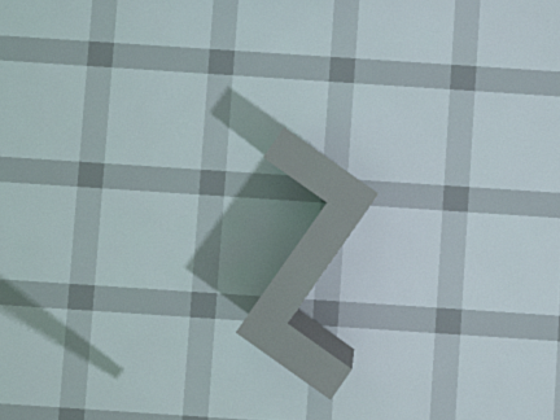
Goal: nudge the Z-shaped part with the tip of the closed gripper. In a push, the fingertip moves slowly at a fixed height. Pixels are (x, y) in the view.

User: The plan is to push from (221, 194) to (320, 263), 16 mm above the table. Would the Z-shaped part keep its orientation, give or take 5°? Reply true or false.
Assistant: true
